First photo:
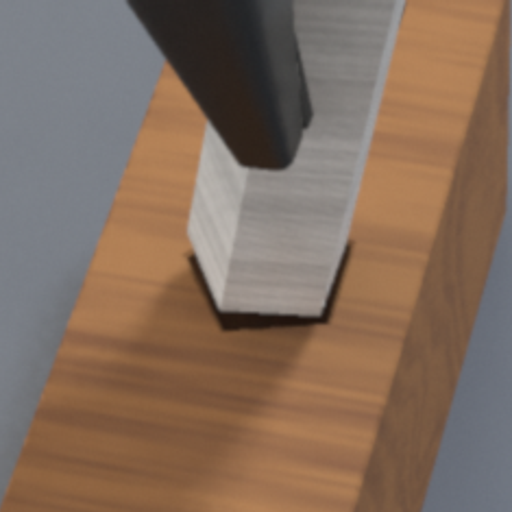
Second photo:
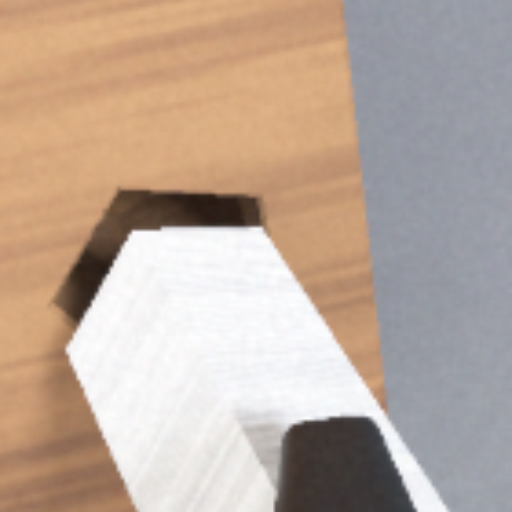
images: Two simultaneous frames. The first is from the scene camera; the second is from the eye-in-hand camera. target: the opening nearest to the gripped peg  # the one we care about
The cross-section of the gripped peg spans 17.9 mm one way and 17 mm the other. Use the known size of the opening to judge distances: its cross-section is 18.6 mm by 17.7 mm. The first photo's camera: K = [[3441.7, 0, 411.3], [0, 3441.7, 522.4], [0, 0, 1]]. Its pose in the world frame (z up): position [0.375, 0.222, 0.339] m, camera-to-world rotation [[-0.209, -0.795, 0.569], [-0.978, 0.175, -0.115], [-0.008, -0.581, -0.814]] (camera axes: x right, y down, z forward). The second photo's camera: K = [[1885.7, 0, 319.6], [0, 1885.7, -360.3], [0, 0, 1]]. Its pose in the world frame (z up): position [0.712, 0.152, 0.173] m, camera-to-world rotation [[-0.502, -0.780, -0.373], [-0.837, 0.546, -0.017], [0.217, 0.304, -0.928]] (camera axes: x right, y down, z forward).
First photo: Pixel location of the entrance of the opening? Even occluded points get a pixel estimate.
(270, 270)

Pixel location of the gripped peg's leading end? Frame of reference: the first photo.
(267, 257)

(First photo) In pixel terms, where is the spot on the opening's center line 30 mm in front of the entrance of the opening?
(259, 86)

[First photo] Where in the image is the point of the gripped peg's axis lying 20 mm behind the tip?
(292, 142)

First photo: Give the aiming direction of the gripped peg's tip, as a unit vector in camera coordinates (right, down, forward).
[-0.17, 0.54, 0.82]

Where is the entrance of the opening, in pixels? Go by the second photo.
(172, 280)

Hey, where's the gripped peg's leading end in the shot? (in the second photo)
(179, 313)

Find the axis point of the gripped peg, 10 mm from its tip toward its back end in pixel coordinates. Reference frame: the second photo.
(221, 389)

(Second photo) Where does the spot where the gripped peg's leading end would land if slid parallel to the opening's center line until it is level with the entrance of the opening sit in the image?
(173, 288)

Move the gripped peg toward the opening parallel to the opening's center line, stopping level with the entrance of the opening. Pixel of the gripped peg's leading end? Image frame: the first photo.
(269, 276)

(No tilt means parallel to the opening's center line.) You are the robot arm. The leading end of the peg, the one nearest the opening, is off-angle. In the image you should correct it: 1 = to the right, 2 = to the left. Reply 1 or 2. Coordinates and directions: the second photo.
1

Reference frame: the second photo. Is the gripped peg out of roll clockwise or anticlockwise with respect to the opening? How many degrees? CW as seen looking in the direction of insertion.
Clockwise, 2°

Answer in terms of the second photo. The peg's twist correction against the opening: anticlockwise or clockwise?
The twist correction is anticlockwise.

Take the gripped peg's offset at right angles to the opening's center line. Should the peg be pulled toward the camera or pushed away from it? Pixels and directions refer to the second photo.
pulled
